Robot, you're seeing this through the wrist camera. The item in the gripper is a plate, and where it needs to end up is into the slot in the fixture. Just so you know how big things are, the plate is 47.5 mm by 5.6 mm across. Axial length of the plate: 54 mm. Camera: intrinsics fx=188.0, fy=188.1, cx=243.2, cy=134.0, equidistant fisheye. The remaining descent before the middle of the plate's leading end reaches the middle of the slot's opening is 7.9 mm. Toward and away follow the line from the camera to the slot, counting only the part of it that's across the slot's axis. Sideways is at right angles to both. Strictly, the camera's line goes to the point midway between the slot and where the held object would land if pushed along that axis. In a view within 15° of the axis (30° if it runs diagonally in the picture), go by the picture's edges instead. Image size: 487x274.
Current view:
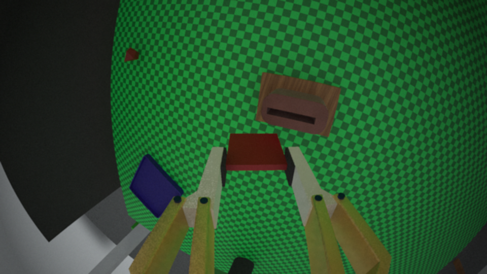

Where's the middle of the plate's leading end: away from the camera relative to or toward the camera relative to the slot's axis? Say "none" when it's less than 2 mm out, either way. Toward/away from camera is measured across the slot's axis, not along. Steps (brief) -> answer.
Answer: Leading end at (253,135), slot at (290,115)
Gap along the axis ≈ 7.9 mm
Pushed straight in, it lands at (255,133)
Its miss has a component of 33.2 px away from the camera
Scale that way ≈ 0.93 px/mm
Offset = 33.2 / 0.93 = 35.7 mm
Answer: away
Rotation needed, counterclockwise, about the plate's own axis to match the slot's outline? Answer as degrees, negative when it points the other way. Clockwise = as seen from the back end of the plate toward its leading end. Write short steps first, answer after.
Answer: Across its leading end, its midline runs from (230,135) to (276,135)
Matched to the slot, that would run from (230,133) to (276,137)
So it's rolled about 6° counterclockwise
Answer: -6
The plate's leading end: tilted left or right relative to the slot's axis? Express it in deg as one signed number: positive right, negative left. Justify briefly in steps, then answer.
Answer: Leading end at (253,135)
50 mm back along its center line: (256,164)
If it were straight, that would be at (236,158)
The difference has a component of 20.9 px right
At about 1.28 px/mm, that's 20.9 / 1.28 = 16.3 mm
Its back end leans asin(16.3 / 50) = 19° that way, so its leading end points left
Answer: -19
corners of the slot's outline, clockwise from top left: (267,107), (315,117), (314,124), (266,113)
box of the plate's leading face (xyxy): [230, 133, 276, 138]
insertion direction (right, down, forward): [0.32, -0.34, 0.88]
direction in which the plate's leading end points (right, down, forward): [0.00, -0.45, 0.89]
